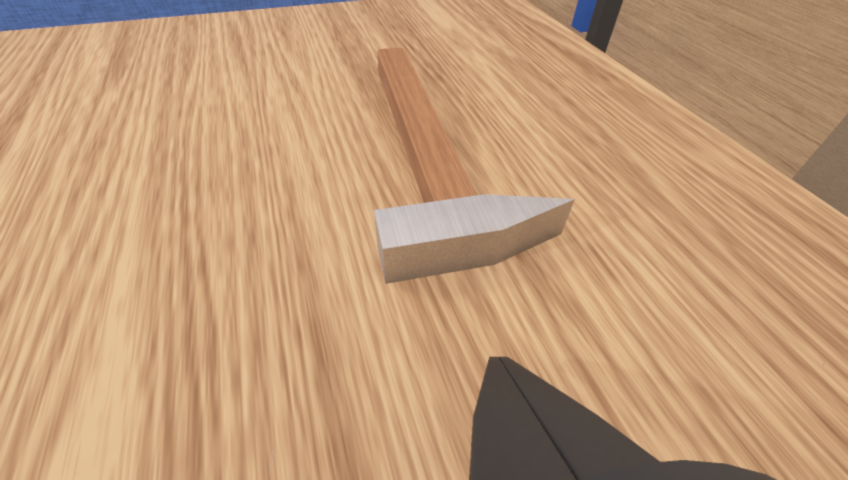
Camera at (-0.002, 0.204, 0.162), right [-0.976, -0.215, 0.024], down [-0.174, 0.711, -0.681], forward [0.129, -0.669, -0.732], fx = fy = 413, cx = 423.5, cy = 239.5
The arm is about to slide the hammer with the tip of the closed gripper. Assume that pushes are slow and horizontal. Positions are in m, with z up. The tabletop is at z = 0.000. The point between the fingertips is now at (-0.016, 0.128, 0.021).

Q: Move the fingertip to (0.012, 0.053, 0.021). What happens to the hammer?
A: It slides along with almost no turn.

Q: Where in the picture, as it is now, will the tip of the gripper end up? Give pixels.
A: (456, 213)

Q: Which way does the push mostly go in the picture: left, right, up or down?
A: up
